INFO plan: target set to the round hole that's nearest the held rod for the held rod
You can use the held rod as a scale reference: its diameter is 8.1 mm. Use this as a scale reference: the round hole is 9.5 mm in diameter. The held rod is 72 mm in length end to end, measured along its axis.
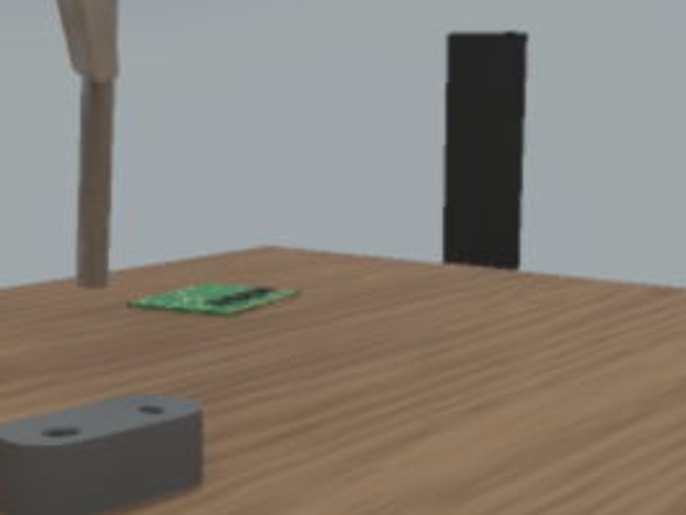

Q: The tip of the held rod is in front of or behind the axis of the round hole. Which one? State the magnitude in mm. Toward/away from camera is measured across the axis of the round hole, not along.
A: Unclear from this view: probably between 7 mm in front and 4 mm behind. I'd look again from closer, or from another side.
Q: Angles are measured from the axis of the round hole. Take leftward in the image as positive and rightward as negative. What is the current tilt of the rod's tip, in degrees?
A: 4°
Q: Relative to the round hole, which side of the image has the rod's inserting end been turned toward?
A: Left
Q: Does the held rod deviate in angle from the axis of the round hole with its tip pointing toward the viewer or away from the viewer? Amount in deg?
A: Away, 8°
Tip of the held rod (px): (91, 284)
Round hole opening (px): (60, 431)
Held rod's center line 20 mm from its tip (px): (94, 206)
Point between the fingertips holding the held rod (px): (96, 76)
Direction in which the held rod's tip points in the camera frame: [-0.09, 0.94, 0.34]
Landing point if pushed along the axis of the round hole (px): (97, 429)
